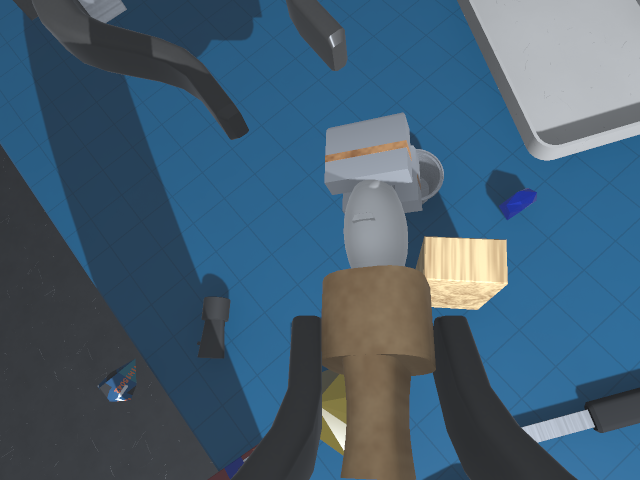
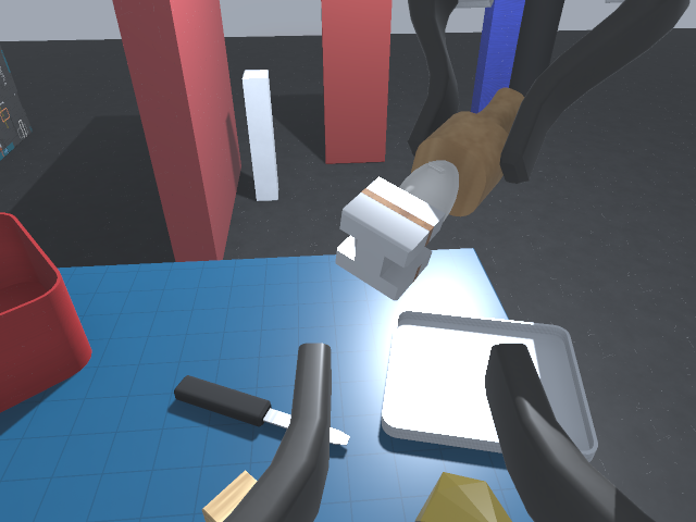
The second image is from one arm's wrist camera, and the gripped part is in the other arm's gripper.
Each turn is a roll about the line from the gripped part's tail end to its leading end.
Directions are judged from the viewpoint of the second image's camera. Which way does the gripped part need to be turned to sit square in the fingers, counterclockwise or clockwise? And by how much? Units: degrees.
20.2° counterclockwise
